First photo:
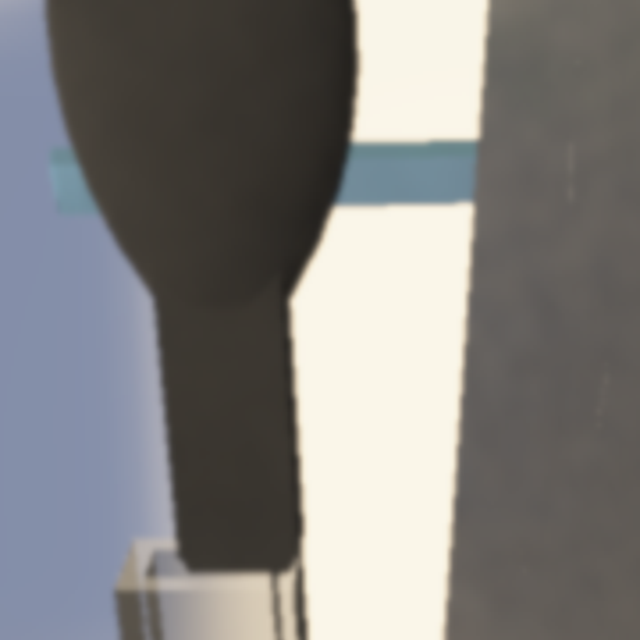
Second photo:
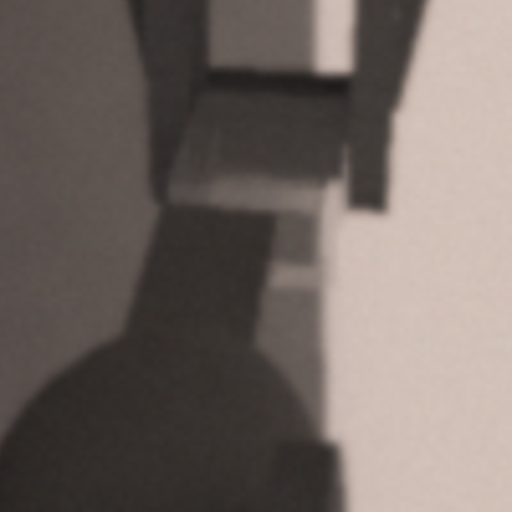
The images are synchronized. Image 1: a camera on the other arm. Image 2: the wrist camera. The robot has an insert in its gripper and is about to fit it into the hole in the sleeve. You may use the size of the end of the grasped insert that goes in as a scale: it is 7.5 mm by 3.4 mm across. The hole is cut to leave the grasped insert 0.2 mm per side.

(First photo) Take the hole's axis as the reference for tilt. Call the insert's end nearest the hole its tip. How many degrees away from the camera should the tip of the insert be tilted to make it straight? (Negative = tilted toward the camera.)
3°
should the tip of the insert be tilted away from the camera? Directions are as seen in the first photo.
yes
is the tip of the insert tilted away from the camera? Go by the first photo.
no
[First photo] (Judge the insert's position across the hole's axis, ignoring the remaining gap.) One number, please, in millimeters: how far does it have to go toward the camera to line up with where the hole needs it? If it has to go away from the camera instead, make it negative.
-1.0 mm
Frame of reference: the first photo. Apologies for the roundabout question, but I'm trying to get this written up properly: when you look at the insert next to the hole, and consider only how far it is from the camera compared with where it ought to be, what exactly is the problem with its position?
It's too close to the camera
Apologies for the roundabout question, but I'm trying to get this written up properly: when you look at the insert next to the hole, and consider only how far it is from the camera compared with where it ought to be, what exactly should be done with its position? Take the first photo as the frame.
Move it farther from the camera
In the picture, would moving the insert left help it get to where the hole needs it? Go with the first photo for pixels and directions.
Yes
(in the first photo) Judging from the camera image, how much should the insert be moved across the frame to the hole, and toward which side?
2.0 mm toward the left
